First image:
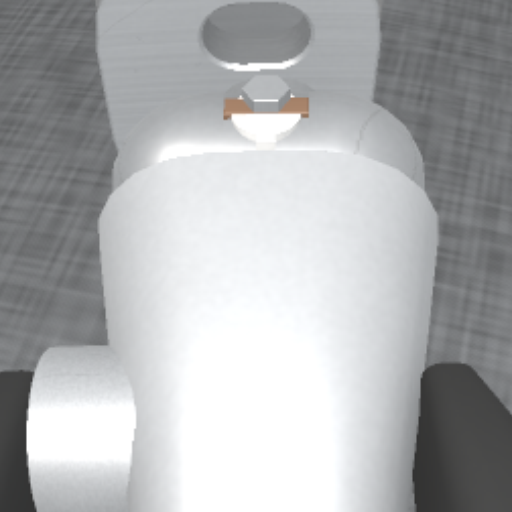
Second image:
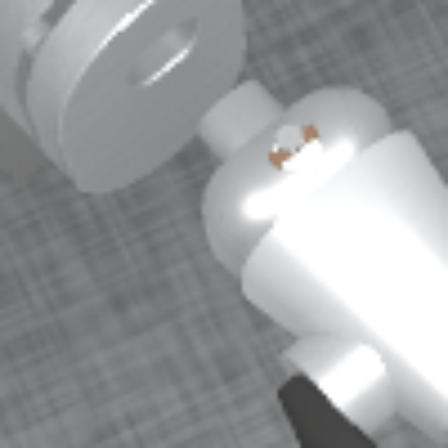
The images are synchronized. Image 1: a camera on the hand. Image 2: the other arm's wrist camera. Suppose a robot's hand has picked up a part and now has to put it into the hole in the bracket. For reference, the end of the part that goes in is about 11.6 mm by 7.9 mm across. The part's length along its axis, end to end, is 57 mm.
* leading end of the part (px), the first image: [270, 104]
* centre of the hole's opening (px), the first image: [256, 37]
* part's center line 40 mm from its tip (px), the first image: [268, 418]
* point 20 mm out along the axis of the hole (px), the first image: [259, 147]
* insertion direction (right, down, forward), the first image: [-0.06, -0.90, 0.42]
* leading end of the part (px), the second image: [227, 106]
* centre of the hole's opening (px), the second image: [164, 54]
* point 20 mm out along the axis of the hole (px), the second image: [256, 147]
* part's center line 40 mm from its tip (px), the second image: [411, 306]
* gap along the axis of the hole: 12 mm
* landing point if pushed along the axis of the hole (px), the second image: [172, 51]
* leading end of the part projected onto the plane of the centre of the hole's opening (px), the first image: [268, 42]
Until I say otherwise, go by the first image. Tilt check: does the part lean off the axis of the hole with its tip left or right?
right
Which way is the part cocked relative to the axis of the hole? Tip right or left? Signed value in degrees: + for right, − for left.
2
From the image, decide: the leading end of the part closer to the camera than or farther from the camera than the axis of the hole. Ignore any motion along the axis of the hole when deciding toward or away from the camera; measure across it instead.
farther
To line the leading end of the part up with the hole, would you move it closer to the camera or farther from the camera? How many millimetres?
closer, 1 mm
